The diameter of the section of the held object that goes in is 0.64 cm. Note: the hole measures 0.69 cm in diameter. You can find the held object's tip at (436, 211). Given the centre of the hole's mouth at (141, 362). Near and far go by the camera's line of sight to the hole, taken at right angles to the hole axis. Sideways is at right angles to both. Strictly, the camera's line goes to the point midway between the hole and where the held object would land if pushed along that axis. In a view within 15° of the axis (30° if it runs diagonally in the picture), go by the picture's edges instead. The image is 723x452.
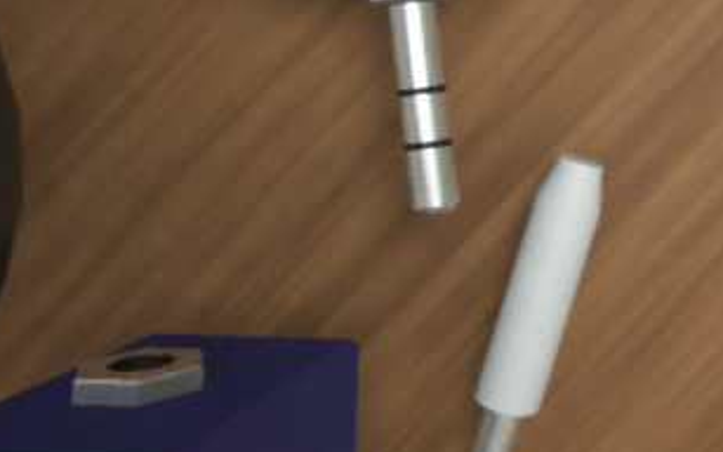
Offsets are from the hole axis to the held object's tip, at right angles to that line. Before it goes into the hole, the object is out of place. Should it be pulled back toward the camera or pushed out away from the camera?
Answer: Pulled back

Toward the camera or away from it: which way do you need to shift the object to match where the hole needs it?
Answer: Toward

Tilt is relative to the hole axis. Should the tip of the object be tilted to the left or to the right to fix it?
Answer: The tip should be tilted to the left.

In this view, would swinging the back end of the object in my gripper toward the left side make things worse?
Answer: Yes

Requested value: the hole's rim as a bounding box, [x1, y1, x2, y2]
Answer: [106, 354, 176, 372]

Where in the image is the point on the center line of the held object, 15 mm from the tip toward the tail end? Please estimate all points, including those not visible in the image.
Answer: (423, 105)

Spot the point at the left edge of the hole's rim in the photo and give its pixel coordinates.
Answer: (106, 366)

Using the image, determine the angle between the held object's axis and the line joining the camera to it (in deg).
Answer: 84

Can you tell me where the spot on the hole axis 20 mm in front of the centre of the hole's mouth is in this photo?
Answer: (147, 190)

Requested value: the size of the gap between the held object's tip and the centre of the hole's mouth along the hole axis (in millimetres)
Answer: 14.7

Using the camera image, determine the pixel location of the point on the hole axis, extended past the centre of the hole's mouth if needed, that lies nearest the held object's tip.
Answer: (145, 236)

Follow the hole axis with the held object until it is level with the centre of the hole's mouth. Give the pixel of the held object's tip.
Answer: (433, 316)

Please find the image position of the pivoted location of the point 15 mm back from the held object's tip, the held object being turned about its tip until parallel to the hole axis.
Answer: (439, 104)
